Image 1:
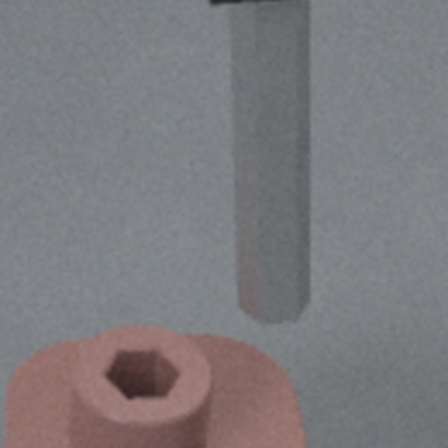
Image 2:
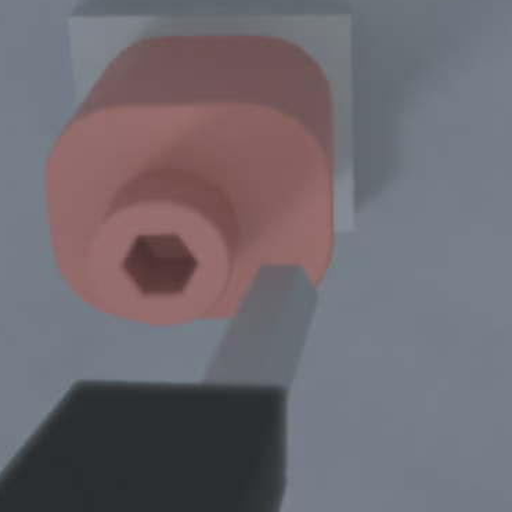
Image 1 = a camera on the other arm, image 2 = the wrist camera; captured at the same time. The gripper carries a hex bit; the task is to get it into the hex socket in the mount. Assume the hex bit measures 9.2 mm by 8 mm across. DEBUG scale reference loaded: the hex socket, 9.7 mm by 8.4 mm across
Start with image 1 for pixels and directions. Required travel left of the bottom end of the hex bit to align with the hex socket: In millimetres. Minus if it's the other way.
15

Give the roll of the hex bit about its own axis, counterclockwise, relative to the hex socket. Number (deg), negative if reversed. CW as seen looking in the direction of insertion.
-1

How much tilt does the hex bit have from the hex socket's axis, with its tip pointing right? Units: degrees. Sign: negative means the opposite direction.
7

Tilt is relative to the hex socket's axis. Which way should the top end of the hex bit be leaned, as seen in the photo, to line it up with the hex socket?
Right

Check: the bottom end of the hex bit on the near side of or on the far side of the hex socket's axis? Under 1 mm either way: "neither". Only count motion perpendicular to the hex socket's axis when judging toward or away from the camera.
Far side

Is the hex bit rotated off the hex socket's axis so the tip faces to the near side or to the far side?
Near side

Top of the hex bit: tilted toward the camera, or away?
Away

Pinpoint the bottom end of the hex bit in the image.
(274, 306)

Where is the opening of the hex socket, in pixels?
(143, 372)

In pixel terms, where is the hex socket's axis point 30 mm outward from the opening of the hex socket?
(159, 189)

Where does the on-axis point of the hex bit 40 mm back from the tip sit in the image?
(270, 24)

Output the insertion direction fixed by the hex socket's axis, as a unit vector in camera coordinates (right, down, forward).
[-0.10, 0.68, 0.72]

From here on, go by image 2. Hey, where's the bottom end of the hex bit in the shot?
(281, 293)

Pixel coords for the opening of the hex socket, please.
(160, 265)

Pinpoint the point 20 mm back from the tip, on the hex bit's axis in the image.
(253, 363)

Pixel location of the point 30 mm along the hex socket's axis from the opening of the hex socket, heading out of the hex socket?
(117, 395)

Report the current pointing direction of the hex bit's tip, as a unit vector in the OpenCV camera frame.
[-0.01, -0.24, 0.97]

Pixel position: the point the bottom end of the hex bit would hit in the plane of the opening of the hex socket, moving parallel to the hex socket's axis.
(285, 258)

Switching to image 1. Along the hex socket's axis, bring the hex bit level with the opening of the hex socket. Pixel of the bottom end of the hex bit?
(266, 362)

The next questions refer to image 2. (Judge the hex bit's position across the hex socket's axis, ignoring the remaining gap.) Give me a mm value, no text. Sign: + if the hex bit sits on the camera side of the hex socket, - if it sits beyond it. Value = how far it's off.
4

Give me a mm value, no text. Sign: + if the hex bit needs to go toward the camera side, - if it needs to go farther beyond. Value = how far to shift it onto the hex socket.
-4
